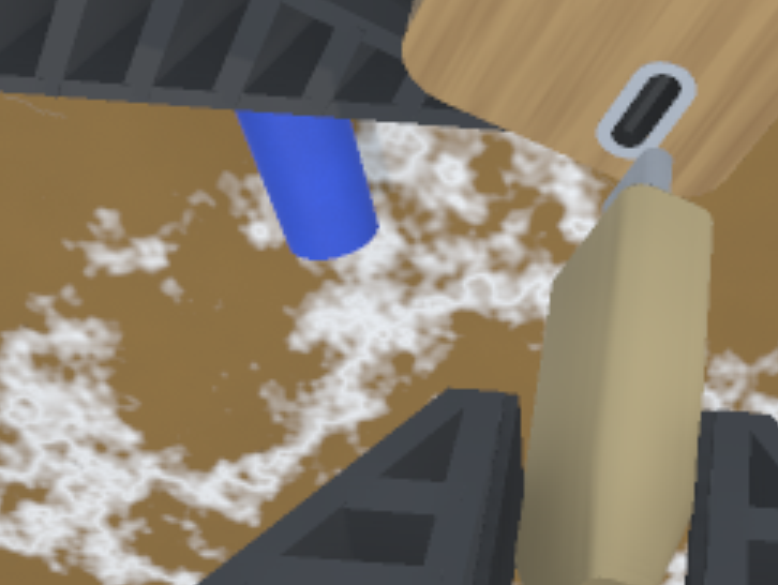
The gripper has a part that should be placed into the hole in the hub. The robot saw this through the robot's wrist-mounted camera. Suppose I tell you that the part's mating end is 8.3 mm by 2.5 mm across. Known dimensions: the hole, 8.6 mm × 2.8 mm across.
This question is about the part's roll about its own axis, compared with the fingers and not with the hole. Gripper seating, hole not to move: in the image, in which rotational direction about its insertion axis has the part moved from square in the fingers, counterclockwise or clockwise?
Clockwise
